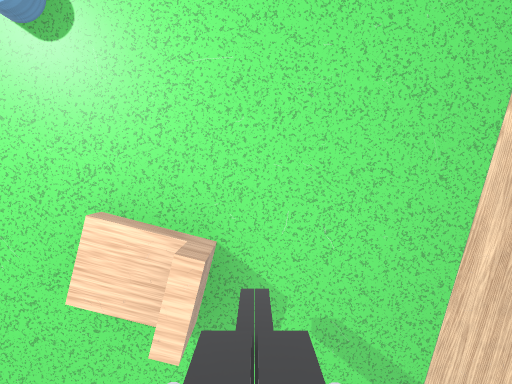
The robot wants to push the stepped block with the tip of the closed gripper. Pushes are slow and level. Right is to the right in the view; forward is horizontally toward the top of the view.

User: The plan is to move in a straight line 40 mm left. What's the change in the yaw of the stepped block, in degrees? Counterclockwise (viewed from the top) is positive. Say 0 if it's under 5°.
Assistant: 0

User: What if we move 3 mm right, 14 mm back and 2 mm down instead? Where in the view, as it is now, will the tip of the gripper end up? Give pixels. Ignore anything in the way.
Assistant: [260, 322]

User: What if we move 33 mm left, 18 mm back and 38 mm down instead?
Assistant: [203, 300]
